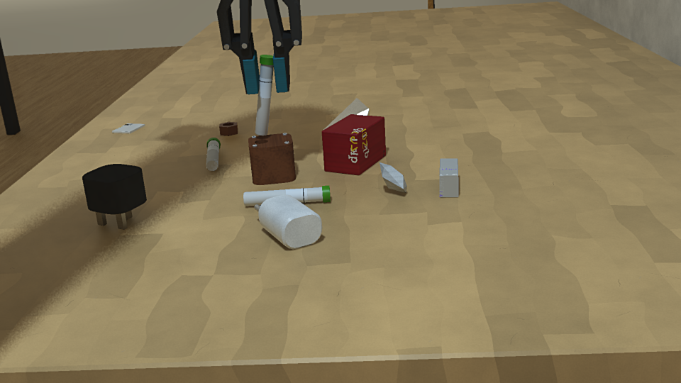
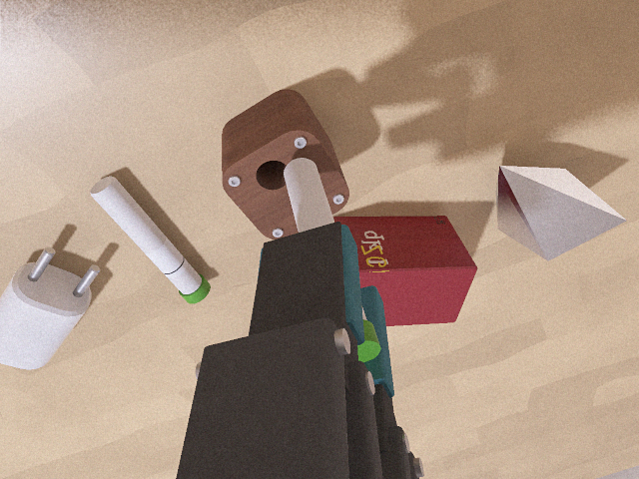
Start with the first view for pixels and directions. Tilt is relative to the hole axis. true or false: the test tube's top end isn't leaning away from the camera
true

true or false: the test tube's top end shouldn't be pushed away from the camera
false

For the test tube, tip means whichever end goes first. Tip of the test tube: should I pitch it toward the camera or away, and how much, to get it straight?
Toward, 1.5°

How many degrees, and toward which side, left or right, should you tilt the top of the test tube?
10.2 degrees, left

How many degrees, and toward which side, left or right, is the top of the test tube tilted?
10.2 degrees, right

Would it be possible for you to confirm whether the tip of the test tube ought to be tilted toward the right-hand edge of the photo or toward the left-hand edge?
It ought to be tilted toward the right-hand edge.

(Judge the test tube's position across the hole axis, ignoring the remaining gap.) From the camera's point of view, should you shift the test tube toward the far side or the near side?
The near side

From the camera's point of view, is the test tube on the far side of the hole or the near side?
The far side

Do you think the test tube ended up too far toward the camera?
No

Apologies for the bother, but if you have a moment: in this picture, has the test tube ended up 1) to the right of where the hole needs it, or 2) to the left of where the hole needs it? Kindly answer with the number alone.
1
